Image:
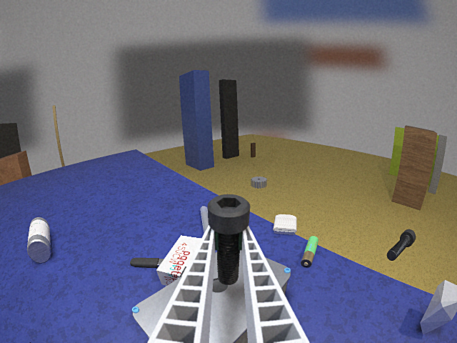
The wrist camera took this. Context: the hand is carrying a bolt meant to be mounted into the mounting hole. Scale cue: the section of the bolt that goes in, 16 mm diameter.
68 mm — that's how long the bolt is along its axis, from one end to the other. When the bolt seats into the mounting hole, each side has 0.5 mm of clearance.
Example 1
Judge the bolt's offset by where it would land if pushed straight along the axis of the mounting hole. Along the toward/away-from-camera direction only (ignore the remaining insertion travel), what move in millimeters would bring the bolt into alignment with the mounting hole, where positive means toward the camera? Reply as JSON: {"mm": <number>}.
{"mm": -8.4}

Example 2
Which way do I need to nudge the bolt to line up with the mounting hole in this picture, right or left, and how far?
Left, 8.7 mm

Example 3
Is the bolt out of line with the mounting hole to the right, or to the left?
right

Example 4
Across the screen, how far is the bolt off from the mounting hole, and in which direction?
8.7 mm to the right

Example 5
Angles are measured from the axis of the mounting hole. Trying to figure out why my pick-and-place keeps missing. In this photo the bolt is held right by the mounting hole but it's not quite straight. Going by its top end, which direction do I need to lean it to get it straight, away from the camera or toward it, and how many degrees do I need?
Away from the camera, 3°

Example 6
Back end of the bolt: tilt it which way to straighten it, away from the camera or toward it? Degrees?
Away from the camera, 3°

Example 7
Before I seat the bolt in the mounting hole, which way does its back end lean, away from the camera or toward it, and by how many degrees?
Toward the camera, by 3 degrees.

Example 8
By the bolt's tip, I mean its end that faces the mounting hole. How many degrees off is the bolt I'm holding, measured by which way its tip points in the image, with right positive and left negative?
-3°
